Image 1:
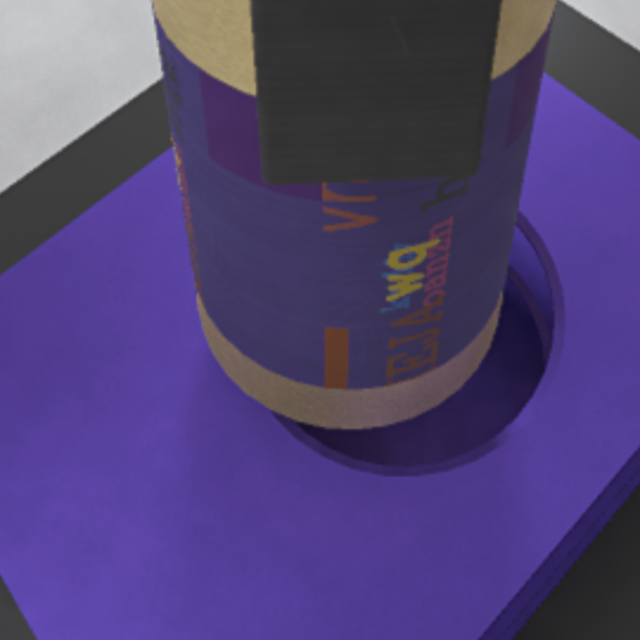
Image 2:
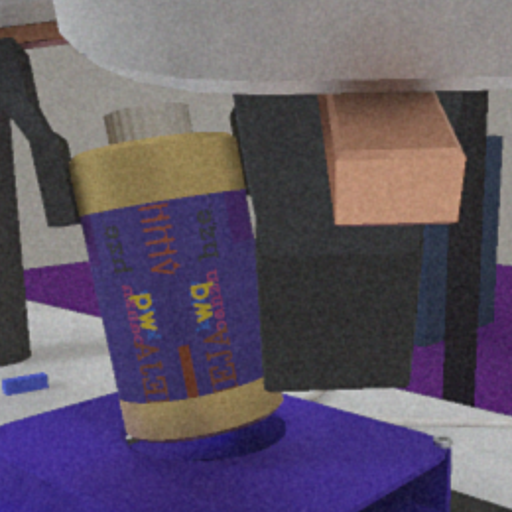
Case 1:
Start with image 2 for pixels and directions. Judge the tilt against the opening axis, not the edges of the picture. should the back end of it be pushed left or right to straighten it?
right
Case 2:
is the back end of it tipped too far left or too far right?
left
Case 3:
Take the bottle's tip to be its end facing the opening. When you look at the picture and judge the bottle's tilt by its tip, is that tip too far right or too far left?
The tip is too far right.
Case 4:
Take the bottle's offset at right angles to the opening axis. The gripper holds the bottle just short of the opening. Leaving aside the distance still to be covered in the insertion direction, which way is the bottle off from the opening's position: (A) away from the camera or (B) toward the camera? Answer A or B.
B
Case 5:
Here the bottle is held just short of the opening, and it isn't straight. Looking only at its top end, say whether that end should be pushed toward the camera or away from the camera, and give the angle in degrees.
Toward the camera, 5°
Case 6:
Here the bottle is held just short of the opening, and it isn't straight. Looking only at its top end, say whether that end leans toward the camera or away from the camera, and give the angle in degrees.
Away from the camera, 5°
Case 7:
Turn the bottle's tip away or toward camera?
away
